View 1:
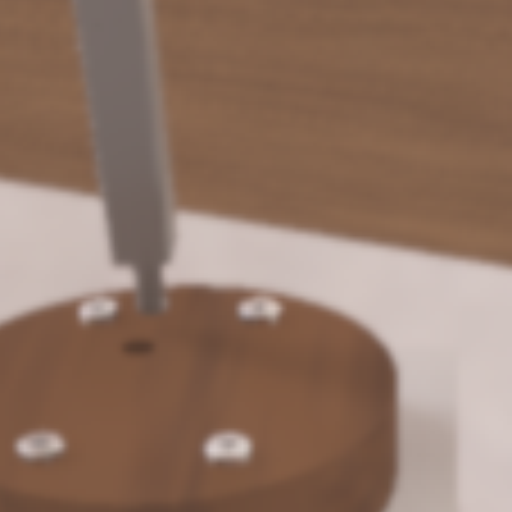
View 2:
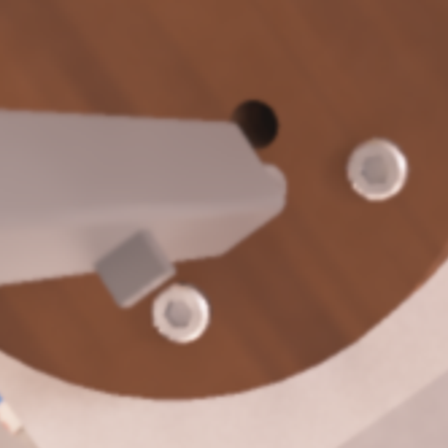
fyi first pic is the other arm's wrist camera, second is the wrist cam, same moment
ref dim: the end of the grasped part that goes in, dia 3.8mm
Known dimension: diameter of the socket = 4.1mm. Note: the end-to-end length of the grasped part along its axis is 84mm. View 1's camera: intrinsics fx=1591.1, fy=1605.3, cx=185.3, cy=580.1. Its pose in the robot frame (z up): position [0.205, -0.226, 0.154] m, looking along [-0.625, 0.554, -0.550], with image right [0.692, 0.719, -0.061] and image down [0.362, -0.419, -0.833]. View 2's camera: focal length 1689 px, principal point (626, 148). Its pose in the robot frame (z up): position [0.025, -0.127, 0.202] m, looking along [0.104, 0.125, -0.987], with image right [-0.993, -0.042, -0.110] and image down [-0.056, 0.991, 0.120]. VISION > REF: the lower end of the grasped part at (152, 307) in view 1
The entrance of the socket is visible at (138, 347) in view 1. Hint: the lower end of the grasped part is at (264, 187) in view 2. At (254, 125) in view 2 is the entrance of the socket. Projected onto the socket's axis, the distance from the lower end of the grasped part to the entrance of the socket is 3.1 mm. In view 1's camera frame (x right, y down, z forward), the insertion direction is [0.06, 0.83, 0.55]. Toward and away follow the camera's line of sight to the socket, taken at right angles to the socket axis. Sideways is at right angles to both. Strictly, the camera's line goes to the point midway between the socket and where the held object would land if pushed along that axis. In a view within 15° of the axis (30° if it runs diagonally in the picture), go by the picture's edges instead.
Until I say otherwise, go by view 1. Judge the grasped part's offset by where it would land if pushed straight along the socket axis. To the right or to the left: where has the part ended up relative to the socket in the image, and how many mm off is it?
To the right, 2 mm
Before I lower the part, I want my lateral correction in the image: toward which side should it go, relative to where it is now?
The left.
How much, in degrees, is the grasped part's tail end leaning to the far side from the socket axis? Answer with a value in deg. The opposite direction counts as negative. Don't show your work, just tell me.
-8
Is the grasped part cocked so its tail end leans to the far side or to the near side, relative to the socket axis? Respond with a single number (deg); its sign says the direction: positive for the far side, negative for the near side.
-8
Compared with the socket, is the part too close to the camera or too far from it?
Too far
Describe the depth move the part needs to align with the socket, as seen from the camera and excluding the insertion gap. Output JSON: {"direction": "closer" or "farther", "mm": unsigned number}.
{"direction": "closer", "mm": 4}
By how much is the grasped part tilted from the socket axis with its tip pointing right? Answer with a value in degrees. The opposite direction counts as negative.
3
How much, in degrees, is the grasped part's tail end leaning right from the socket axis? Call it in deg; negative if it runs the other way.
-3
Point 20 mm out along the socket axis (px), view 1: (124, 187)
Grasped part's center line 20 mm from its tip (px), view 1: (133, 157)
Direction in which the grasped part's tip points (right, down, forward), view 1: [0.10, 0.75, 0.66]
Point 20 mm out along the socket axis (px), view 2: (159, 155)
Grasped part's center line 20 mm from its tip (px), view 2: (149, 191)
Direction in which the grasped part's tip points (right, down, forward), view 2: [0.18, 0.01, 0.98]
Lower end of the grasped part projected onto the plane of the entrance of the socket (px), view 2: (276, 181)
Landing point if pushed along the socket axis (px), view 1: (154, 330)
